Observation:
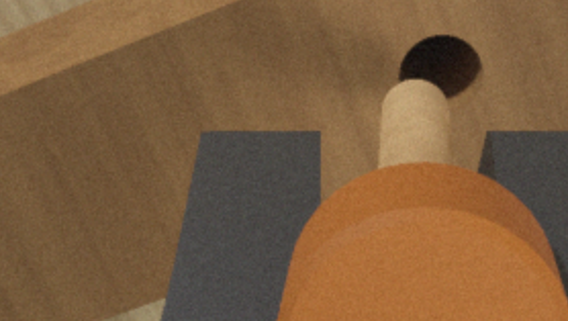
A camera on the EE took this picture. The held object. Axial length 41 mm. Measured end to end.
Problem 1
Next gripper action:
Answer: Tilt the held object's rear end 2° right and 6° to the far side, pivoting on its tip. Move the held object 2.4 mm right. Then slide it straight in.

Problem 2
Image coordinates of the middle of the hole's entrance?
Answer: (440, 75)

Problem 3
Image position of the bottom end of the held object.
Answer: (415, 110)

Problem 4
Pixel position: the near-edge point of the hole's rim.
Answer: (431, 36)

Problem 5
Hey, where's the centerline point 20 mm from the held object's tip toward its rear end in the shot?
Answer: (418, 195)

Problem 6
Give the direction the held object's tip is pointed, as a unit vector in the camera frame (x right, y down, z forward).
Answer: [0.06, -0.34, 0.94]

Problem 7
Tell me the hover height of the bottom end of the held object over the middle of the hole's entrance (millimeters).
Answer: 5.4

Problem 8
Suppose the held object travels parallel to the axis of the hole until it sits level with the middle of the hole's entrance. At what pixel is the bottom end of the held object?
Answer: (410, 85)

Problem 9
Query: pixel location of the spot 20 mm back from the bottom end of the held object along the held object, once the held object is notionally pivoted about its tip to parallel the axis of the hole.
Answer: (439, 228)
